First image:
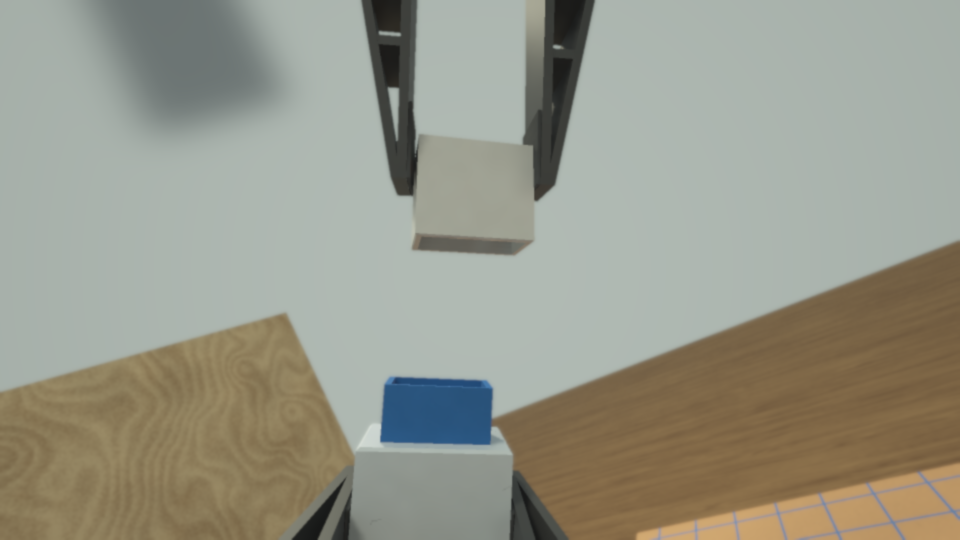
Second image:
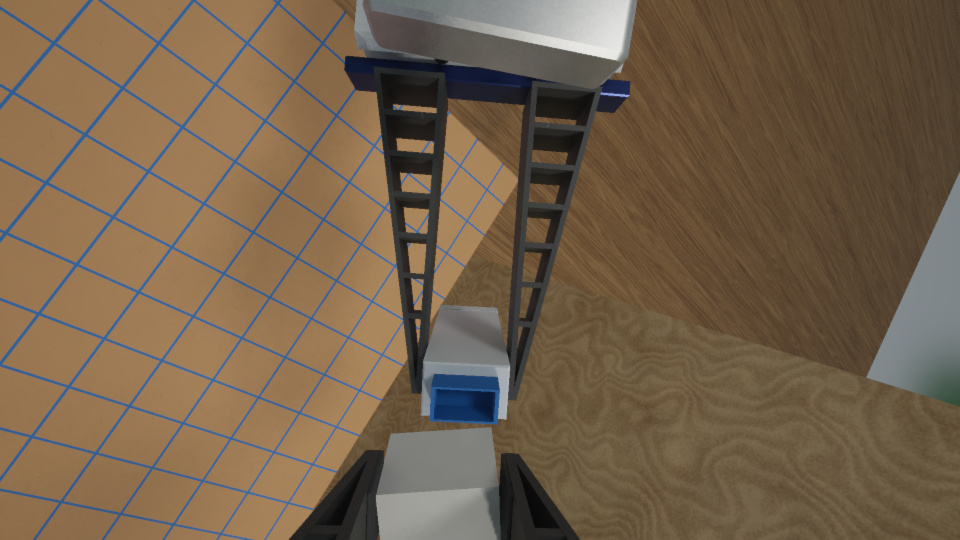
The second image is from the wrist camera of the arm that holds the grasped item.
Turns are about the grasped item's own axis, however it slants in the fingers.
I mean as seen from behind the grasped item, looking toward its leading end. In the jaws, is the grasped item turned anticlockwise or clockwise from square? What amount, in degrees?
anticlockwise, 6°

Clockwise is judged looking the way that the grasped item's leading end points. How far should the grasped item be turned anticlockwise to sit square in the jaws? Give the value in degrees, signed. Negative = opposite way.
-6

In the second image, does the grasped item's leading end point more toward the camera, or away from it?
away
